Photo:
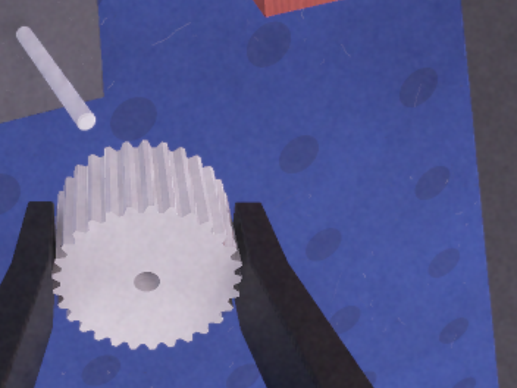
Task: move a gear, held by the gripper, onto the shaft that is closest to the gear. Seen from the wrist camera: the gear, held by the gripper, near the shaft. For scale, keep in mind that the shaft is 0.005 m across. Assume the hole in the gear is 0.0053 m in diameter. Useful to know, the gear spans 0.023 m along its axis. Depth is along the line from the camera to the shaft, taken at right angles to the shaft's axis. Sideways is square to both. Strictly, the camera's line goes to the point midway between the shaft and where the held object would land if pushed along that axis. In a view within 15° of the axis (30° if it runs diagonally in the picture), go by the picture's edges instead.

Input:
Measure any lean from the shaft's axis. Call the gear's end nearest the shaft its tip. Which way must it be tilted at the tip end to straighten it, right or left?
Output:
left

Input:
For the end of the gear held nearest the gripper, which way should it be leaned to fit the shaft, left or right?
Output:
right

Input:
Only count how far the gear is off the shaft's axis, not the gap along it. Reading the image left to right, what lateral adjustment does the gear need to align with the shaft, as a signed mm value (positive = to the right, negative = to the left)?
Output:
+1.8 mm

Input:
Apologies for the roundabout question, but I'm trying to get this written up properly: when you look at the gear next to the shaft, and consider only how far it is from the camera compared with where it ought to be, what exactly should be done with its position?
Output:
Move it closer to the camera

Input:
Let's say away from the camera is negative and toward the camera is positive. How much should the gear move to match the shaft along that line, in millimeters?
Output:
+3.0 mm

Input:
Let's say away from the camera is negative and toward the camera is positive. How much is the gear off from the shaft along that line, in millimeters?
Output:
-3.0 mm
